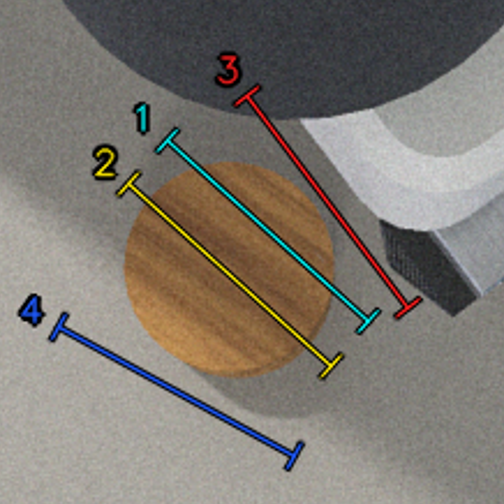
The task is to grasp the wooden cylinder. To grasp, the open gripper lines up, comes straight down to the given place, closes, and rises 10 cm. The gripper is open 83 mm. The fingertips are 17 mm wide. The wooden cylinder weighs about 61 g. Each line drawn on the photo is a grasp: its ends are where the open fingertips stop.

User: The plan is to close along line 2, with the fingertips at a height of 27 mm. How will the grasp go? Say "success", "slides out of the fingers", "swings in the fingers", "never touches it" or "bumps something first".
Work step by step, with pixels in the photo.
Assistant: Open fingertips: [128, 183] and [331, 366]
Way in: clear.
The fingers overlap it by 6 mm from their tips.
Width at the pads: 62 mm
Once gripped, the pads press on it head-on.
Weight: about 61 g
Center of mass: [233, 274], 2 mm horizontally from the middle of where it's gripped
The pads can hold that.
Answer: success
